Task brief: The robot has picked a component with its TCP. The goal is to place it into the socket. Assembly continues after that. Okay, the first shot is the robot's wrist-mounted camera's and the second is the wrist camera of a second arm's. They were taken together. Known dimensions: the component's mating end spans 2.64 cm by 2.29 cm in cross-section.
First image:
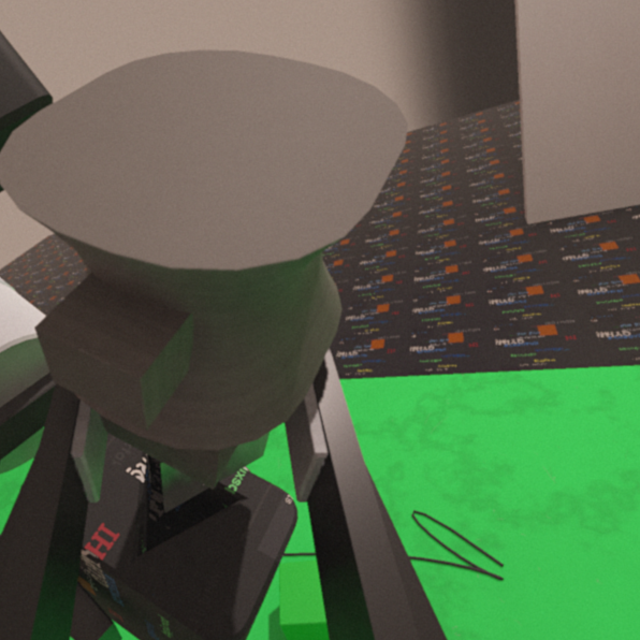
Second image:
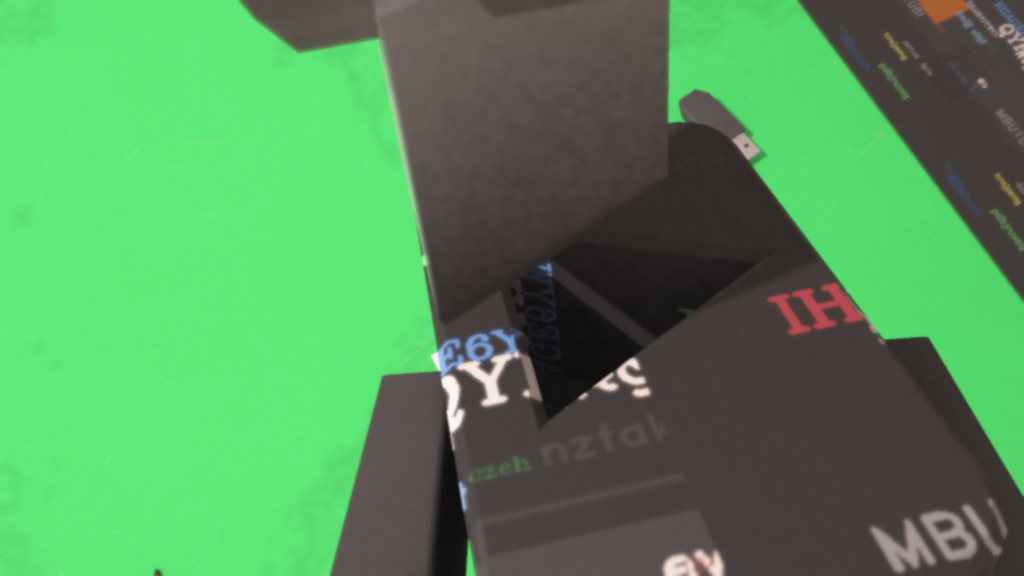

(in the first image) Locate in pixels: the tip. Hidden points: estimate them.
(198,458)
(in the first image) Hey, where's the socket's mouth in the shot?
(174,496)
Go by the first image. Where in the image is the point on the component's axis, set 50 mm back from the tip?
(205,312)
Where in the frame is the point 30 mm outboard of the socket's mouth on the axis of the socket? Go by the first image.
(171,430)
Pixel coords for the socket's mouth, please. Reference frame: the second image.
(598,288)
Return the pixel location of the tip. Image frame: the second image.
(504,219)
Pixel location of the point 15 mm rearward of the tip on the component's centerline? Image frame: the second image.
(483,62)
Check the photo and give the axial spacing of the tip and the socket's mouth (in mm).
8.6 mm
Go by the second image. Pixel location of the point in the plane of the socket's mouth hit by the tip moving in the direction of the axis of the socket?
(515,292)
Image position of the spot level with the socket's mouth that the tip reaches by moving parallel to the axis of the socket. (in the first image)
(197,475)
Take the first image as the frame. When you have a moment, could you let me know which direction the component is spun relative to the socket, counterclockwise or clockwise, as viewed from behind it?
Counterclockwise
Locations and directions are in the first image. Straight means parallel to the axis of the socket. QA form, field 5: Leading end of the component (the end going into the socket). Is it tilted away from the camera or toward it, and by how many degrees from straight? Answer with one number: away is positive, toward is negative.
2°
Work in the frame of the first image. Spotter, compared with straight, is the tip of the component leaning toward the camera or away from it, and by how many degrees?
Away from the camera, 2°
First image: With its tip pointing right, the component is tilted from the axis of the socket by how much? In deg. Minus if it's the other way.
0
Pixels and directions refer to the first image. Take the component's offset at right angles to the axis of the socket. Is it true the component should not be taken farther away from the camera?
Yes
